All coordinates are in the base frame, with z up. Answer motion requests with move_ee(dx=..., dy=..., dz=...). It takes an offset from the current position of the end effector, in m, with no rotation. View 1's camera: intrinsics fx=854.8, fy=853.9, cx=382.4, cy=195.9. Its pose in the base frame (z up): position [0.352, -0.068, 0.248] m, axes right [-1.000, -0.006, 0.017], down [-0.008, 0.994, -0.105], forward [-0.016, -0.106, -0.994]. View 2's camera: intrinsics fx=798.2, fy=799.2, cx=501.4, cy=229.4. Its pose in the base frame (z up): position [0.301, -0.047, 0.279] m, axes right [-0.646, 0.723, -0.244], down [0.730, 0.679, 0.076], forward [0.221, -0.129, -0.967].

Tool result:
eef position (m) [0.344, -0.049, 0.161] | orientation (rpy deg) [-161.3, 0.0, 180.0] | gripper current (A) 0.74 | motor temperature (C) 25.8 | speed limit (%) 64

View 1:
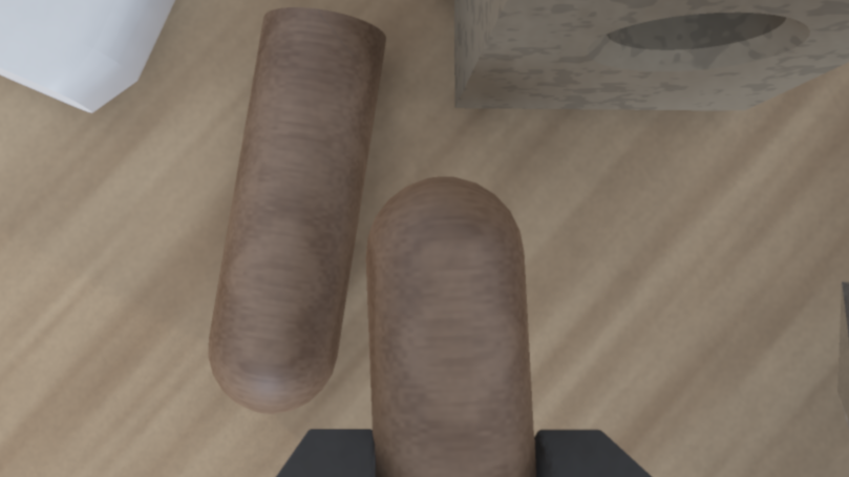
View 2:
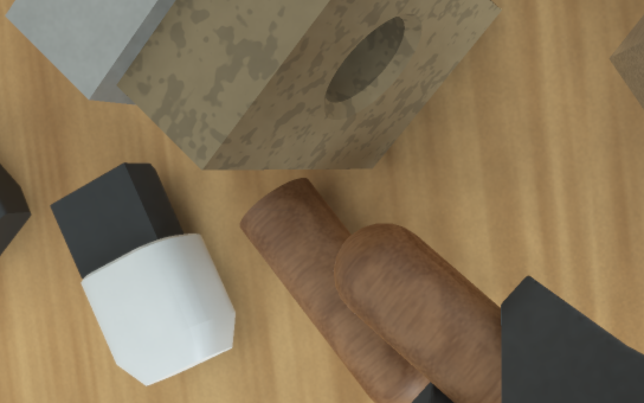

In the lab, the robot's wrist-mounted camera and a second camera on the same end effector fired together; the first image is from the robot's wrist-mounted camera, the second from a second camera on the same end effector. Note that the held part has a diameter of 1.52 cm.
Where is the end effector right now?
[0.344, -0.049, 0.161]

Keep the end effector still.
move_ee(dx=0.000, dy=0.000, dz=0.000)
